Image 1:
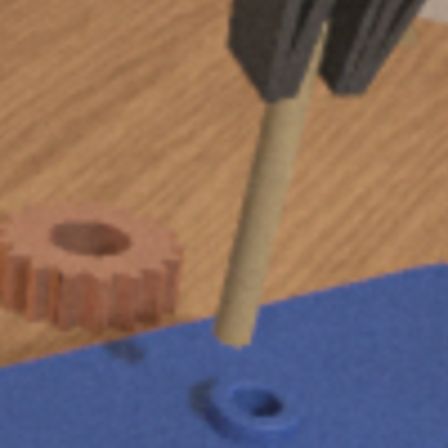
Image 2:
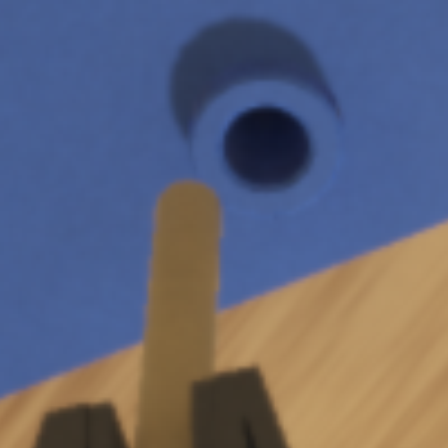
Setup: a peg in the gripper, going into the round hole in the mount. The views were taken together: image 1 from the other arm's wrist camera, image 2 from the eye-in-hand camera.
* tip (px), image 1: (231,335)
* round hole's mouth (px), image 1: (256,399)
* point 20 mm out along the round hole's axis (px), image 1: (292,262)
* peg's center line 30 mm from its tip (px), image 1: (283,118)
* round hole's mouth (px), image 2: (265,148)
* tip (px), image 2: (188,210)
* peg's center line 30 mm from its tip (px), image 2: (175,404)
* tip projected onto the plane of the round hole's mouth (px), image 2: (191,156)
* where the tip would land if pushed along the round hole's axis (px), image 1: (214,401)
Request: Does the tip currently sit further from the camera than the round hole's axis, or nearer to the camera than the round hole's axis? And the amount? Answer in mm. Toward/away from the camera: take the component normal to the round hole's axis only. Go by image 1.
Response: nearer, 2.8 mm
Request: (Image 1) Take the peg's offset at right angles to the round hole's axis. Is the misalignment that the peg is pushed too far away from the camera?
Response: No
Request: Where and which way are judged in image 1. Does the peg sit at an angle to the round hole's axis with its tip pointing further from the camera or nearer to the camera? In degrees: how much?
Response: 0°
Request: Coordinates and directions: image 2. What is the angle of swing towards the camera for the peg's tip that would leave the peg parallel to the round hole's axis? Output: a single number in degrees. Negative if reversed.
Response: 1
